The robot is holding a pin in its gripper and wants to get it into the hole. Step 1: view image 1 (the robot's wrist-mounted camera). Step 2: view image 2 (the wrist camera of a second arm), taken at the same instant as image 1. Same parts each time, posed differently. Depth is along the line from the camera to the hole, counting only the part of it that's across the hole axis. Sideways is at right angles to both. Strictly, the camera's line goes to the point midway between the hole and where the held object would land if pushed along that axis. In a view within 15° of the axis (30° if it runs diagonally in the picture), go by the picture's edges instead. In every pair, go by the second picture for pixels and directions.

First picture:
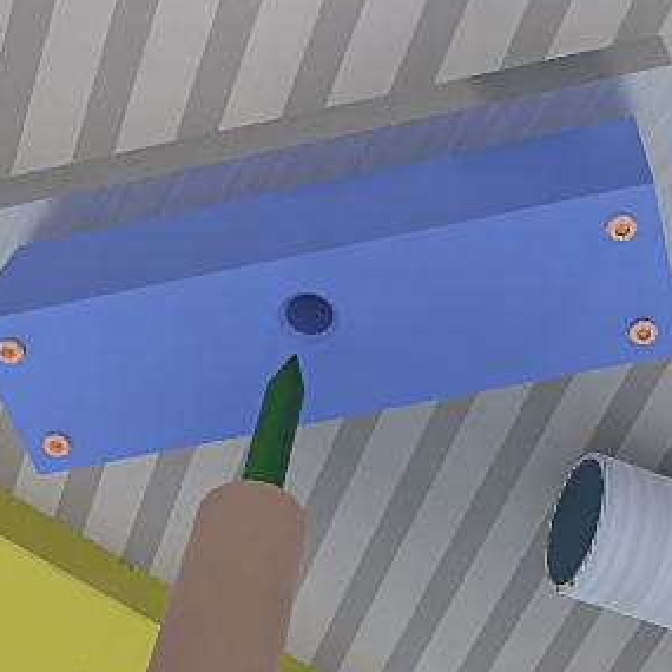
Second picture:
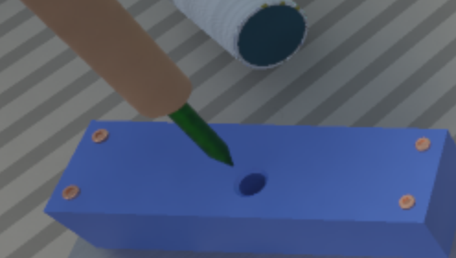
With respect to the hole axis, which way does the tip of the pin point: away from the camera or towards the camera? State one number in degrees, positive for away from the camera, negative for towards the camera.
0

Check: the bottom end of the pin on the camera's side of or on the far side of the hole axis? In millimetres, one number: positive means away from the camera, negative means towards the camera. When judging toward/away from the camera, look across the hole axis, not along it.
-0.6

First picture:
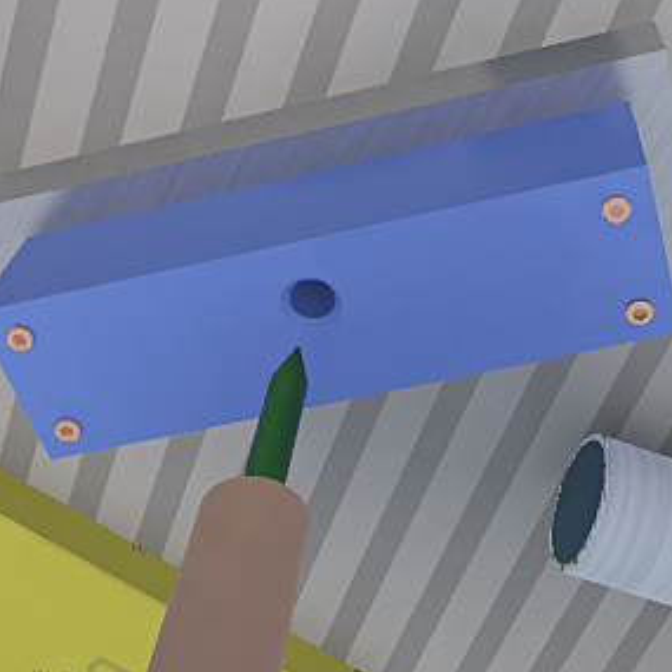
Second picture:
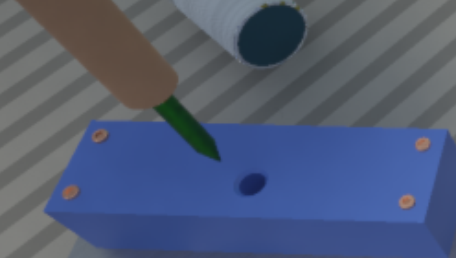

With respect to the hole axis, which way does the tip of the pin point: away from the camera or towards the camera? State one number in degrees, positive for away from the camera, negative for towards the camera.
0

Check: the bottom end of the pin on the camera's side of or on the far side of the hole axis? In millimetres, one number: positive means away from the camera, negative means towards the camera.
-0.4

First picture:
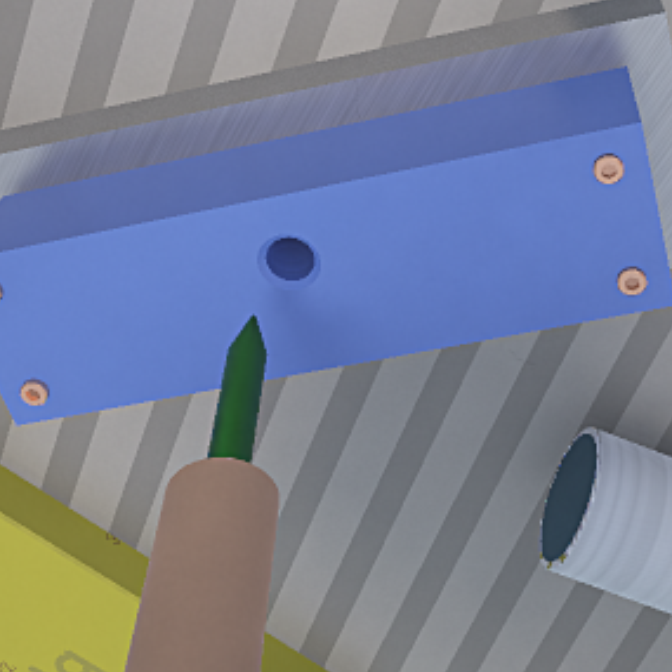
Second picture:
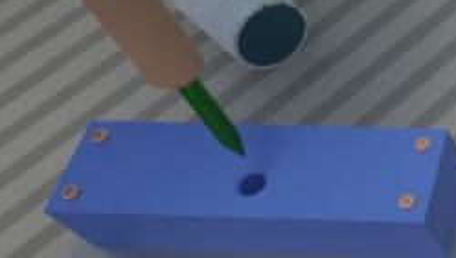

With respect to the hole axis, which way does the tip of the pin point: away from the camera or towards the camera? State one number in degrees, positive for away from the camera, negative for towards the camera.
-8

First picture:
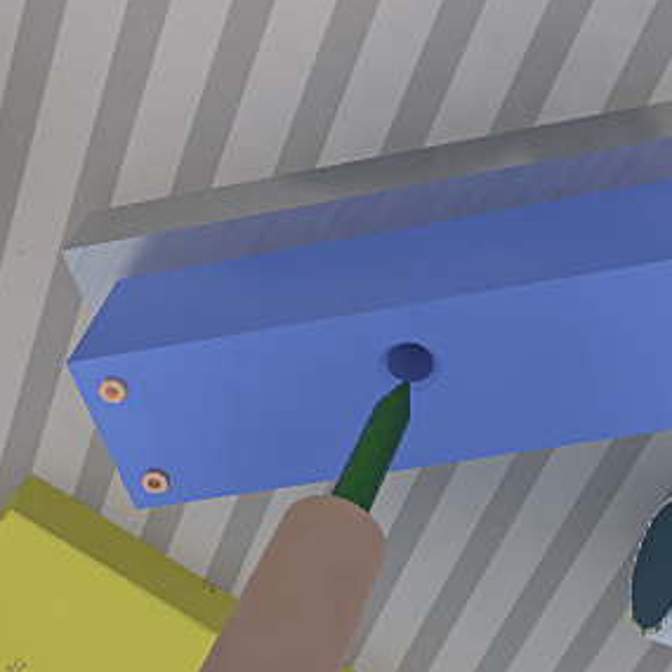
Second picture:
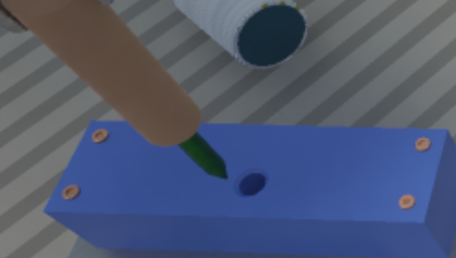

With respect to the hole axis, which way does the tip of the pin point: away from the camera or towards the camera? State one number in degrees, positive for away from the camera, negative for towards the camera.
+9

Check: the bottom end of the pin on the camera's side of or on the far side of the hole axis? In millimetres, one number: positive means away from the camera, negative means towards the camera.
-0.9

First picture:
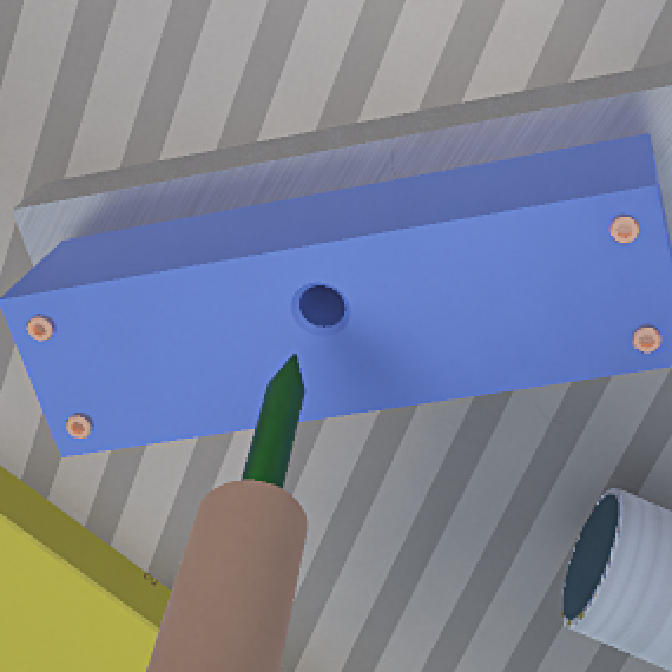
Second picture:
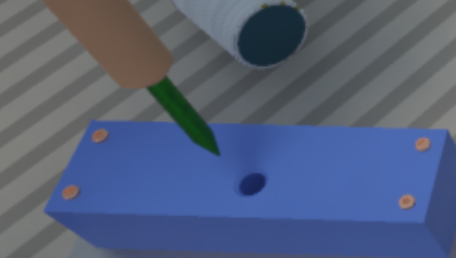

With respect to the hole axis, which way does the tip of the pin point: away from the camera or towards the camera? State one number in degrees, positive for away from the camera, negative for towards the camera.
-7

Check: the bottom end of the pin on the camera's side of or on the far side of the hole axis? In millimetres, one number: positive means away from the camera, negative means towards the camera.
-0.3

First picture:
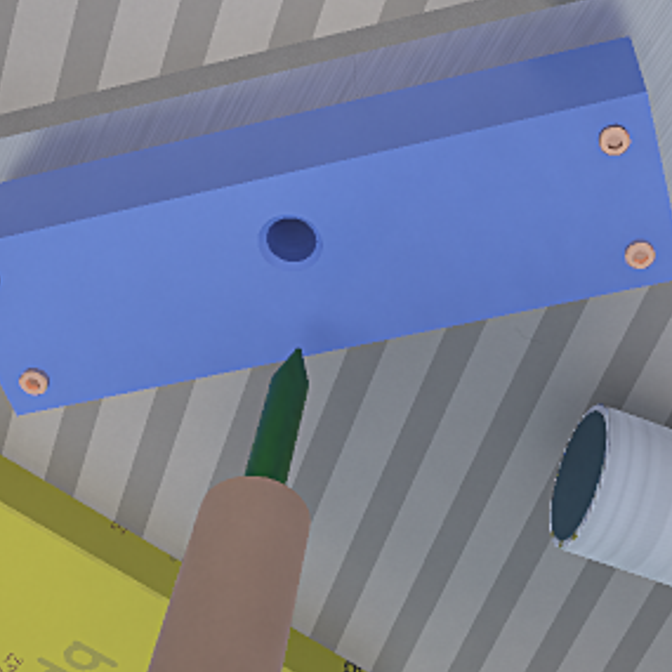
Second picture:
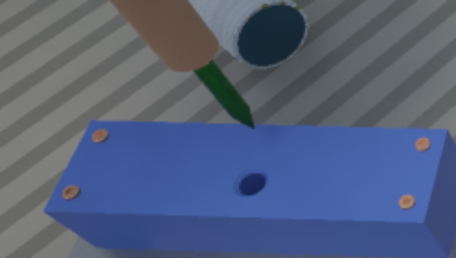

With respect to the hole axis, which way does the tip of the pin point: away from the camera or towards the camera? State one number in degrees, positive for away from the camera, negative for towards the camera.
-1

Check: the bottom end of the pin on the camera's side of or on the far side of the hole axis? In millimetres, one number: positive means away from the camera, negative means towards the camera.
+6.7
